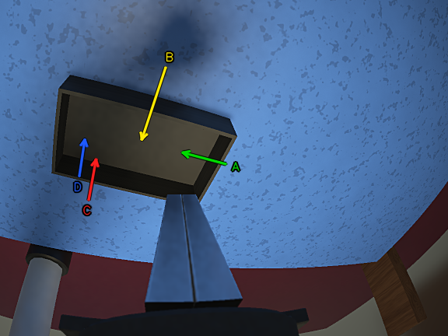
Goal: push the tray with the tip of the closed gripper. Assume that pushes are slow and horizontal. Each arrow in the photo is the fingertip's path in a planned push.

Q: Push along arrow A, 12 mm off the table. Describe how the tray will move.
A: It slides along with almost no turn.

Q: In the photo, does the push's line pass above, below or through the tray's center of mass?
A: Through it

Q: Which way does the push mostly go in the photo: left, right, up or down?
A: left
